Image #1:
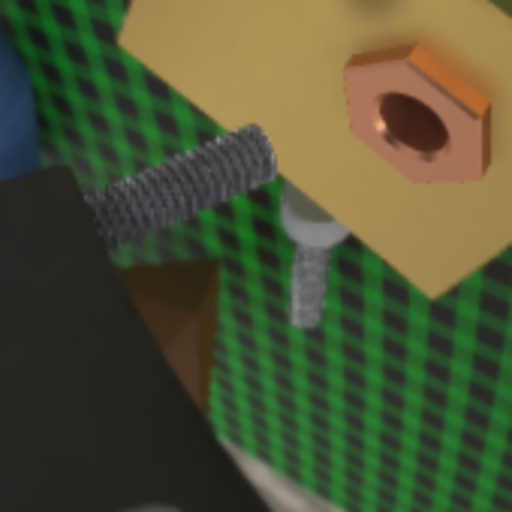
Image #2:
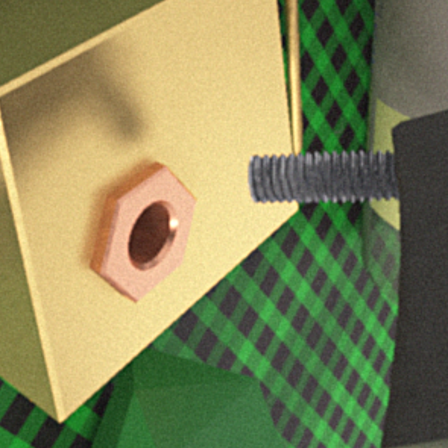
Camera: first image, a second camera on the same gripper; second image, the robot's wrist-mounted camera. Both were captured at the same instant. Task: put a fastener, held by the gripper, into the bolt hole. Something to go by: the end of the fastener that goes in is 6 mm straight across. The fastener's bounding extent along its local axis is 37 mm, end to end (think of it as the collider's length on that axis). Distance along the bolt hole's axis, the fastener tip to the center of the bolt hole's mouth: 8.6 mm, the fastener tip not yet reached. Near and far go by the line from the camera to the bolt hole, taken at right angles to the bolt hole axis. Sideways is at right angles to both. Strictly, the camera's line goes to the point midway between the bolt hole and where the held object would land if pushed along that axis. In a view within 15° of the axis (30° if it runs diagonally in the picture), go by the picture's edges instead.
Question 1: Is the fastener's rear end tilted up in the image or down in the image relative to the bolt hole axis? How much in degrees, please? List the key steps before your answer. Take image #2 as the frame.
Tip at (253, 179)
10 mm back along its center line: (335, 176)
If it were straight, that would be at (322, 206)
The difference has a component of 33.8 px up in the image
At about 8.75 px/mm, that's 33.8 / 8.75 = 3.9 mm
Its rear end leans asin(3.9 / 10) = 23° that way, so its tip points down in the image
Final answer: Up, 23°
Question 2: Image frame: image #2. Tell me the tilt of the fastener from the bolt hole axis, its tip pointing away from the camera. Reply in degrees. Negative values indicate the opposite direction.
-15
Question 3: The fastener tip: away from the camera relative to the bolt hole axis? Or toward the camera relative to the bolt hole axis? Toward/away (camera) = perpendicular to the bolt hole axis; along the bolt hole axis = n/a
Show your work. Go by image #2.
Image #2: tip at (253, 179), bolt hole at (153, 235)
Image #1: tip at (263, 150), bolt hole at (410, 127)
Let g be the gap along the axis, d the offset away from image #2's camera, and s the offset downward in image #2
s ≈ -10.9 mm
In image #2 it looks 8.3 mm out along the axis: 0.79 g + 0.62 d + 0.04 s = 8.3
In image #1 it looks 9.6 mm out along the axis: 0.83 g - 0.44 d - 0.36 s = 9.6
Solving: g = 8.5 mm, d = 3.2 mm
Final answer: Away
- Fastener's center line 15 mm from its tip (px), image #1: (120, 213)
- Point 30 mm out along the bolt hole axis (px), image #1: (225, 381)
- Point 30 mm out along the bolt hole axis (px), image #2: (367, 342)
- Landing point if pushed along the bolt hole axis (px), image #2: (200, 158)
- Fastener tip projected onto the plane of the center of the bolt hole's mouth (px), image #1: (310, 88)
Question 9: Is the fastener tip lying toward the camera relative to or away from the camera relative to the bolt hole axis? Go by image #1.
Away
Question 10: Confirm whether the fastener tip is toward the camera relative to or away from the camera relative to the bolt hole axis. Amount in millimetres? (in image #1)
Away, 5.0 mm
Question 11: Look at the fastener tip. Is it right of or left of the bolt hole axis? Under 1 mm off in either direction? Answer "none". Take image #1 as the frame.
Left
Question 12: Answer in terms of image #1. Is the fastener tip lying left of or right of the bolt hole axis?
Left
